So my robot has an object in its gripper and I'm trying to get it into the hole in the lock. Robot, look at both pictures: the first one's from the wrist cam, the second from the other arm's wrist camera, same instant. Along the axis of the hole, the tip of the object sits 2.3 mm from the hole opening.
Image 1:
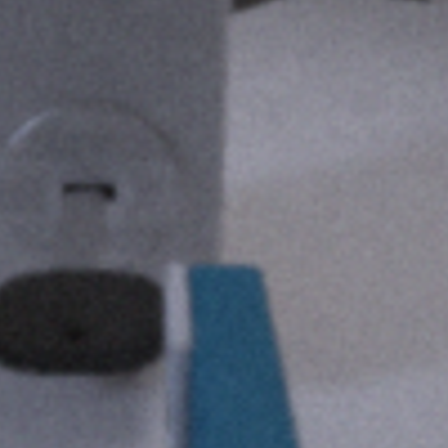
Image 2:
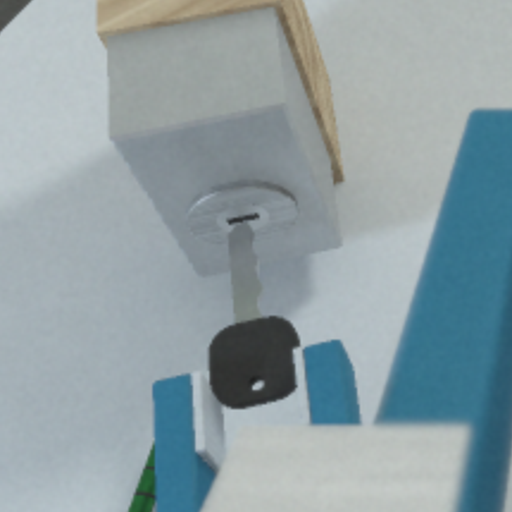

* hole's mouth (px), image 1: (89, 192)
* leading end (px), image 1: (88, 197)
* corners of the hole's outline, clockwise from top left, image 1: (62, 184), (115, 184), (115, 201), (63, 201)
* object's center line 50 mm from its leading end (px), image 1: (76, 339)
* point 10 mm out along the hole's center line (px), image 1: (87, 215)
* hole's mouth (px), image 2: (243, 218)
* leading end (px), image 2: (243, 225)
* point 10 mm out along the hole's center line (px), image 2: (245, 247)
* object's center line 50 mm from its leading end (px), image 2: (257, 380)
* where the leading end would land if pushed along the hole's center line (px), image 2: (243, 218)
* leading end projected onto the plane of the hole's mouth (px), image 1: (88, 192)
